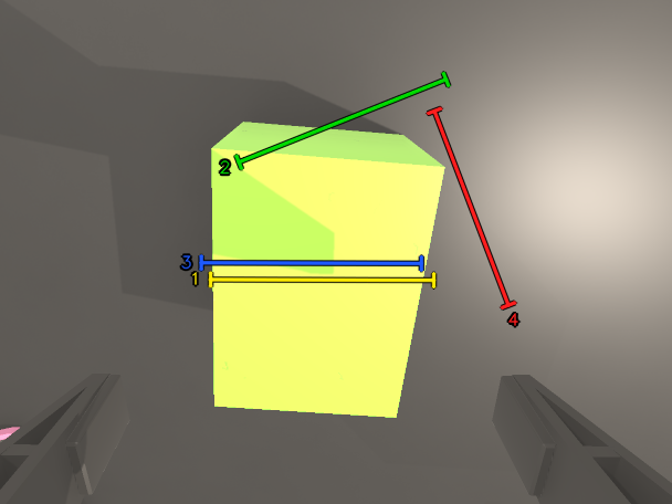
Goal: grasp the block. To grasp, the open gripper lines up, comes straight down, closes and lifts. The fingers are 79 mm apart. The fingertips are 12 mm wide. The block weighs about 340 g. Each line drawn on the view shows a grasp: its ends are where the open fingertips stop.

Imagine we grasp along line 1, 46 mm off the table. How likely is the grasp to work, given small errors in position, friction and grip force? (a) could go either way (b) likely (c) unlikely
b
